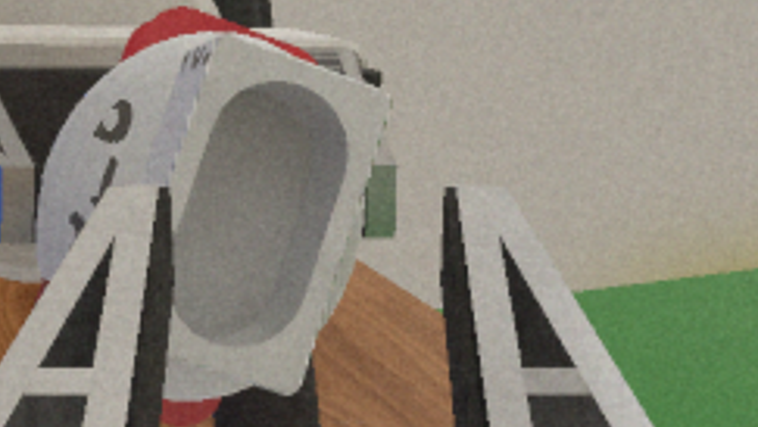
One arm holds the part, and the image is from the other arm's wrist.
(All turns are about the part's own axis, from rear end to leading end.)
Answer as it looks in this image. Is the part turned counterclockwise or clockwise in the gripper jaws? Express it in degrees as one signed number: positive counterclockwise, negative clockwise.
-20

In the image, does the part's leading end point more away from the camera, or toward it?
Toward
